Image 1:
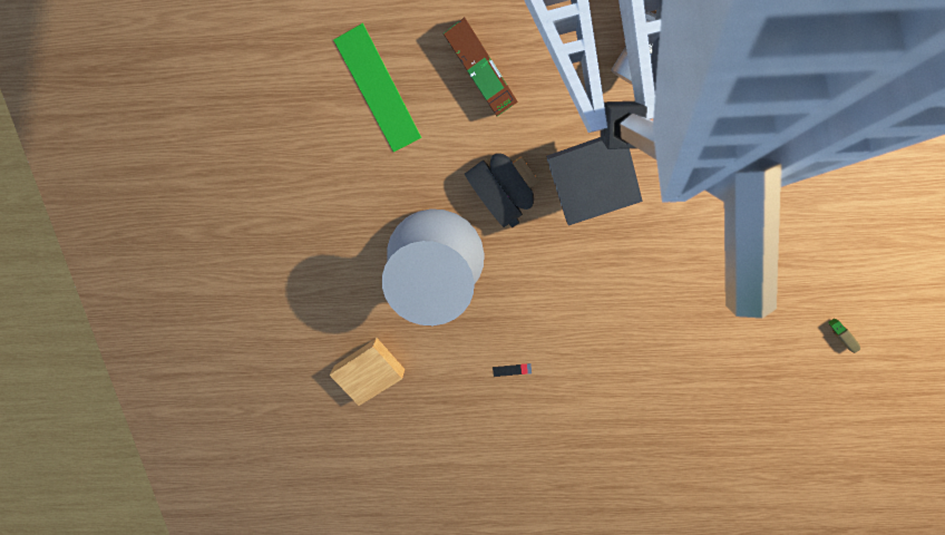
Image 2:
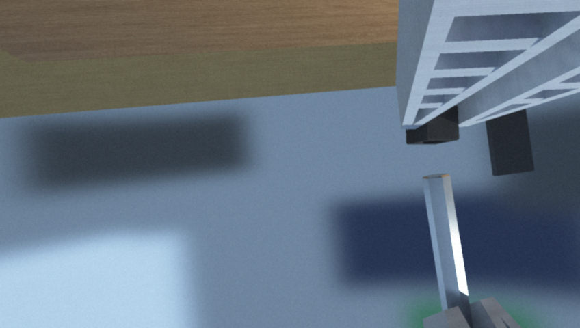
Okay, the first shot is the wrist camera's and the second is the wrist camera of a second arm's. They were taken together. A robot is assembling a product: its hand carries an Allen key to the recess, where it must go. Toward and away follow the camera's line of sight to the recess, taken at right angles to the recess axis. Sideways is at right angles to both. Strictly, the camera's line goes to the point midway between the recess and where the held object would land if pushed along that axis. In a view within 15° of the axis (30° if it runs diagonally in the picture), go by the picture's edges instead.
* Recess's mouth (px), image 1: (627, 128)
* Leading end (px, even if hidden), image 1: (633, 128)
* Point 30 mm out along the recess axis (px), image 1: (643, 141)
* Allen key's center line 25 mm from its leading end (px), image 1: (663, 143)
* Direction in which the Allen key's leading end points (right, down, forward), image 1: [-0.02, -0.40, 0.91]
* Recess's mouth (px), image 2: (431, 142)
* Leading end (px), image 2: (435, 175)
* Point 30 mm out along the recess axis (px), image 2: (435, 230)
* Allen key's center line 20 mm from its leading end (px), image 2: (444, 233)
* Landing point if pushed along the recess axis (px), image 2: (434, 142)
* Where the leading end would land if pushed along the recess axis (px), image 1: (627, 124)
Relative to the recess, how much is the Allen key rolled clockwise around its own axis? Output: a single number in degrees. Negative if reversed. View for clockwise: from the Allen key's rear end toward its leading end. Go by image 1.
-9
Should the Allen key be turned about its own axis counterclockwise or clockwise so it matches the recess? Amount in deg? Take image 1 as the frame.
Clockwise, 9°
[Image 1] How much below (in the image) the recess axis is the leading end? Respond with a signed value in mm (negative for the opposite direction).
-1.4
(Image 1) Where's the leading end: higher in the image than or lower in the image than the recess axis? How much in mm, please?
Higher, 1.4 mm
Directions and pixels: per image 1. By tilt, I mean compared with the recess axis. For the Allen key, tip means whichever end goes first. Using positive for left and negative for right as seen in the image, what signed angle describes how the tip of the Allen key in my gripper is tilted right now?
9°
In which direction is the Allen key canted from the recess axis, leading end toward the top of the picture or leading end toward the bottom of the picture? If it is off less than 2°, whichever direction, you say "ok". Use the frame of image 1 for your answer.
Up
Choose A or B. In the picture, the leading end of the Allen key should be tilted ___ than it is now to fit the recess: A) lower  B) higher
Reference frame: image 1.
A
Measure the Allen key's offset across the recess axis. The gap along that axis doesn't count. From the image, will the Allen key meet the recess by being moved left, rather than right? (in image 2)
Yes
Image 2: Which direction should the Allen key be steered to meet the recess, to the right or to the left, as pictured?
It should be steered to the left.
